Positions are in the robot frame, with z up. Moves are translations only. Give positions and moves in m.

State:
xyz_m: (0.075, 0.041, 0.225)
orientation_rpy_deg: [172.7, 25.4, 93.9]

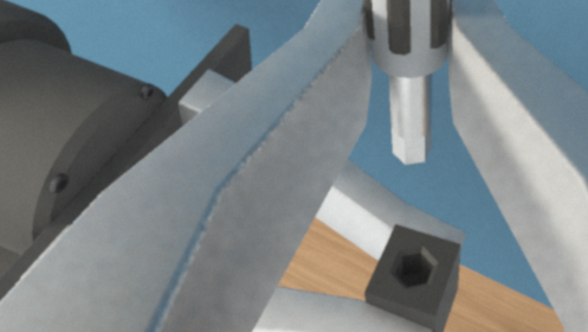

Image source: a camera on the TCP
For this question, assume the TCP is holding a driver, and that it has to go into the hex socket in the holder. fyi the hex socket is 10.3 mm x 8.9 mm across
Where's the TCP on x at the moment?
0.075 m
